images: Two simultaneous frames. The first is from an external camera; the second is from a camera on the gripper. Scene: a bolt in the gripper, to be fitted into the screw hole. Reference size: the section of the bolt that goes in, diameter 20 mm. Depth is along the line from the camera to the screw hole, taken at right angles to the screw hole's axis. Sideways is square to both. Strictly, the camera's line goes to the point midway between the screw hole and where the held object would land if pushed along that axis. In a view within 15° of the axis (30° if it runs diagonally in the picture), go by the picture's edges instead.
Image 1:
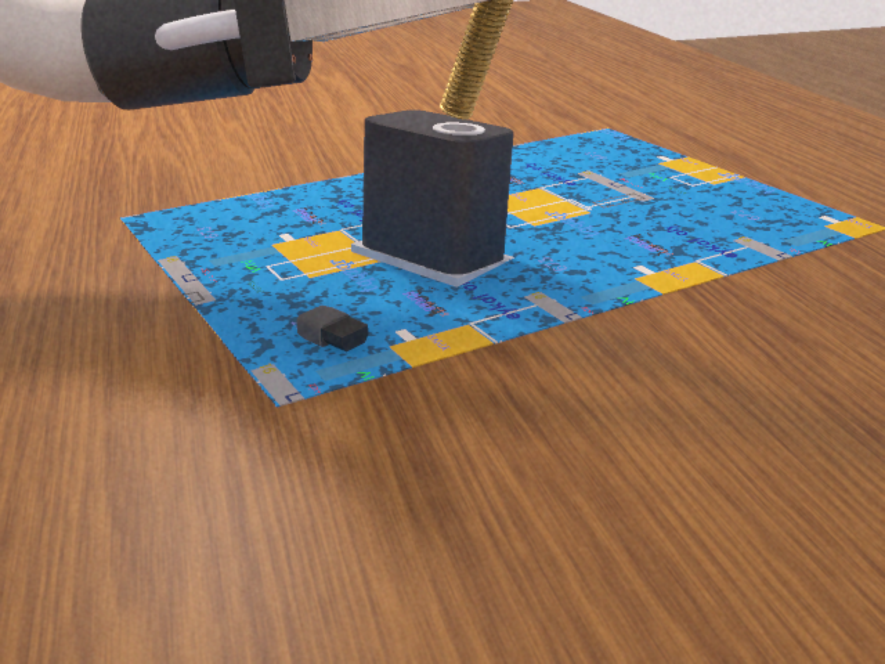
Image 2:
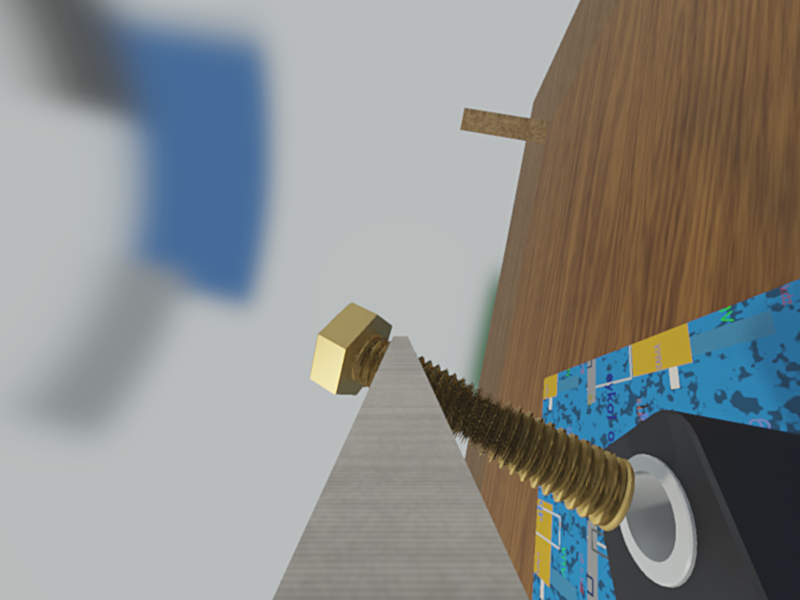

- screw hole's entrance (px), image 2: [647, 513]
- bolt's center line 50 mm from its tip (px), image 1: [484, 29]

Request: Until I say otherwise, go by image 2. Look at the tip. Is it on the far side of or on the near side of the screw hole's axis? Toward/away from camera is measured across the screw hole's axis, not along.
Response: near side

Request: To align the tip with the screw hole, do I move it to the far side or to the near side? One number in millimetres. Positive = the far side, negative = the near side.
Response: 5
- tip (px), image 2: [616, 495]
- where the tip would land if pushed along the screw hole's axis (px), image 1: [454, 129]
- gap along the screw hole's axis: 10 mm
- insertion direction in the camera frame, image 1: [-0.05, 0.92, 0.39]
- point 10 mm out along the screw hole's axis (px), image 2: [608, 504]
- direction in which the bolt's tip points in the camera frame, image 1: [-0.31, 0.77, 0.56]

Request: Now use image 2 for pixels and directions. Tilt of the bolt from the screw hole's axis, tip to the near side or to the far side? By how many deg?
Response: near side, 7°

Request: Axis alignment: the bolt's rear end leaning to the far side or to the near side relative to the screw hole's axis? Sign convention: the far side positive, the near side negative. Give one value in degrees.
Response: 7
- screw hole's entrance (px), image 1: [459, 127]
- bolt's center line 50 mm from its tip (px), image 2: [450, 403]
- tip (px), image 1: [455, 111]

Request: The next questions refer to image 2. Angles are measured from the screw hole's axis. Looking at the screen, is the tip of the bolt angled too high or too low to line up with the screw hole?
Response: Too low
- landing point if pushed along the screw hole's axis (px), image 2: [657, 504]

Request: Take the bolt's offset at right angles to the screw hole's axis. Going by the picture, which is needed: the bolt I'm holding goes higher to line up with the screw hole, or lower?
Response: lower

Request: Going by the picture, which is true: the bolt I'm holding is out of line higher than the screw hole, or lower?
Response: higher
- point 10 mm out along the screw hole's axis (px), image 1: [460, 110]

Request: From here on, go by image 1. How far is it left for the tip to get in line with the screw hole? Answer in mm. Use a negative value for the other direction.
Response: -3

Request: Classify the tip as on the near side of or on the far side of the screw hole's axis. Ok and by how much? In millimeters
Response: near side, 5 mm

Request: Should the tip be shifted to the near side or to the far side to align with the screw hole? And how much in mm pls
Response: far side, 5 mm
